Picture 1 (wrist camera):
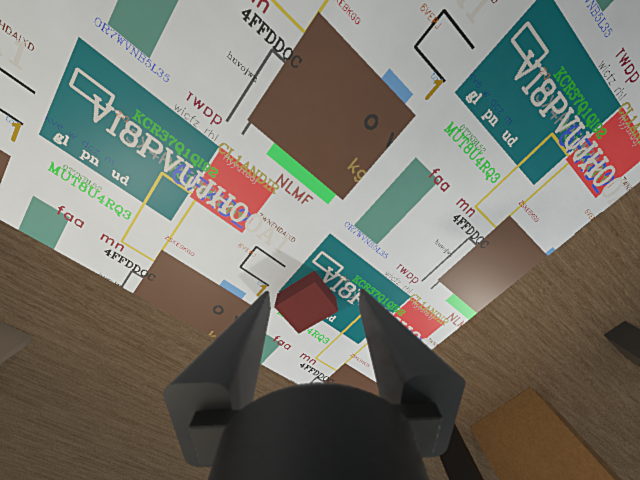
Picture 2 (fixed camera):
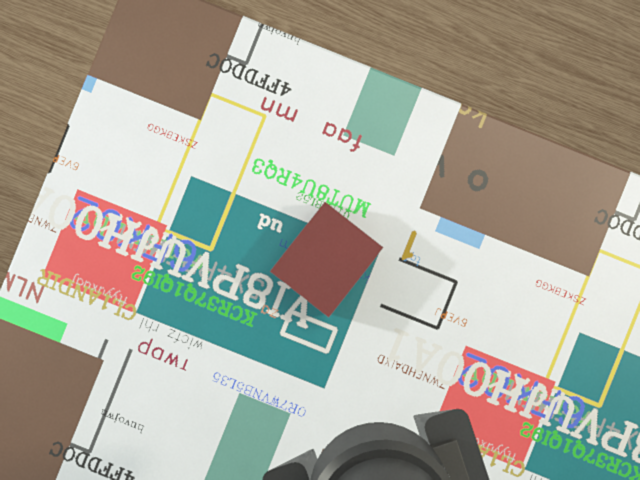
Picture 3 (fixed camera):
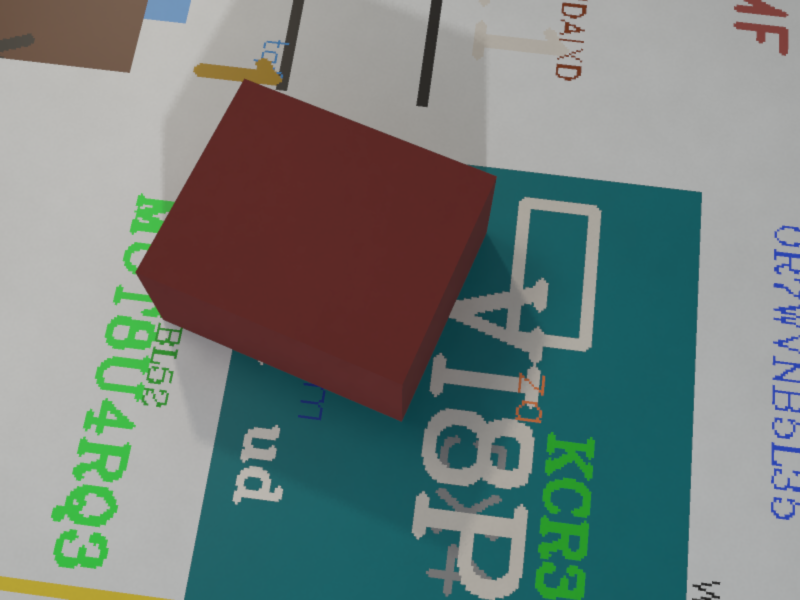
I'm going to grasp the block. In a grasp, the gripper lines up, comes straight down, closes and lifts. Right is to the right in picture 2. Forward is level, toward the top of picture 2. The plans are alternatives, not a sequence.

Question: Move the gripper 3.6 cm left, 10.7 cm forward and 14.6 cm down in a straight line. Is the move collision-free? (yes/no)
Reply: no

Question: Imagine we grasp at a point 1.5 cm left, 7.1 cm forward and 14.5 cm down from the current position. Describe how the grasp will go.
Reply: It slips out as the fingers close.

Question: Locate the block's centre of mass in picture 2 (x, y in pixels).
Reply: (326, 258)

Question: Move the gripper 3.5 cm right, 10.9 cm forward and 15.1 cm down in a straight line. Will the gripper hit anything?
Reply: Yes.
